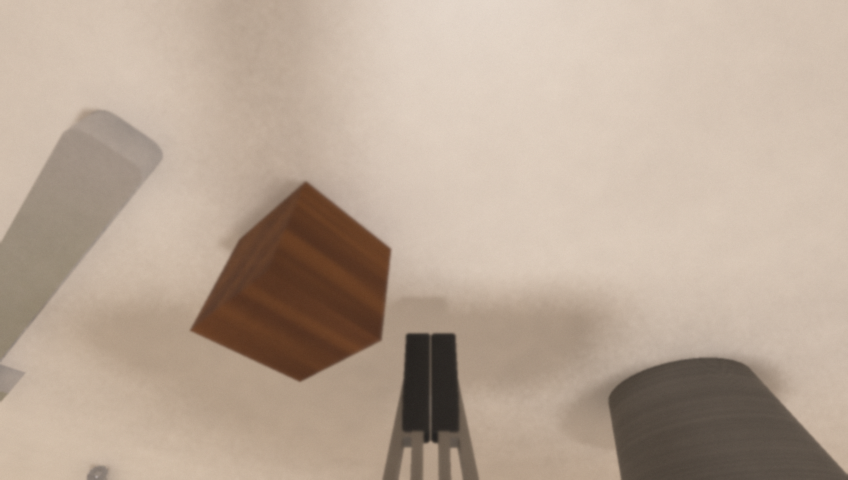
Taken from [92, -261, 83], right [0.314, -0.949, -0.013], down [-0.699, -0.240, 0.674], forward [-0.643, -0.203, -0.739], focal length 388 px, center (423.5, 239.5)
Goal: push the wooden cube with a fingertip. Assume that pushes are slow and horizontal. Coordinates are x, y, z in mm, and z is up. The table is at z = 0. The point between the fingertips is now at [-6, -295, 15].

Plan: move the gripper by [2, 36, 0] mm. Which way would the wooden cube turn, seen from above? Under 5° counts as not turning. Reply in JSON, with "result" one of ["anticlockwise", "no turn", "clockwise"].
{"result": "clockwise"}

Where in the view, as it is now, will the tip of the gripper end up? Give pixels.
[314, 312]

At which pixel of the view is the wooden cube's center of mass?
[302, 284]

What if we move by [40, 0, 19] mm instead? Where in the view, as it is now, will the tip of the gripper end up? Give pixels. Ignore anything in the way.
[493, 314]

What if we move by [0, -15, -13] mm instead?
[472, 314]

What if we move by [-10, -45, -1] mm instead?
[543, 375]

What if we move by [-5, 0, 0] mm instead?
[425, 347]

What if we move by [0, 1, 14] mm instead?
[426, 382]
